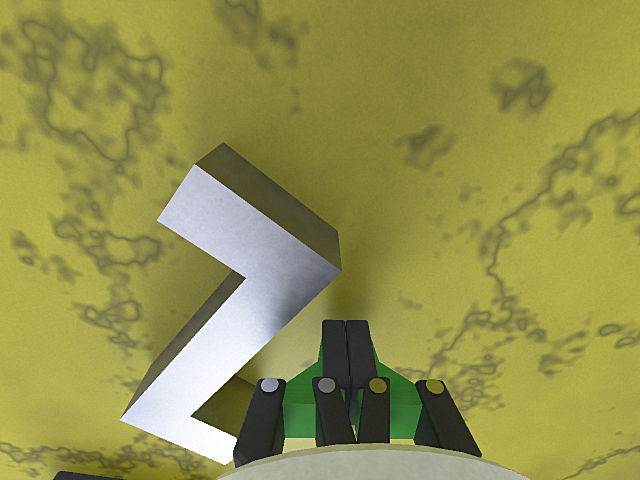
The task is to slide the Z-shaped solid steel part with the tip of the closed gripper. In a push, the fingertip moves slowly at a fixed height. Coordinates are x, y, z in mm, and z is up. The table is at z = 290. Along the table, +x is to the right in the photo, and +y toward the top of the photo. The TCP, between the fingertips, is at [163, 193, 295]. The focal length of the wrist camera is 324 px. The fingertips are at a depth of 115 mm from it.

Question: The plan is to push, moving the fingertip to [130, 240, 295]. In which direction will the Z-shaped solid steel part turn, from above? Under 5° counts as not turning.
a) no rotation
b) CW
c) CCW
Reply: c
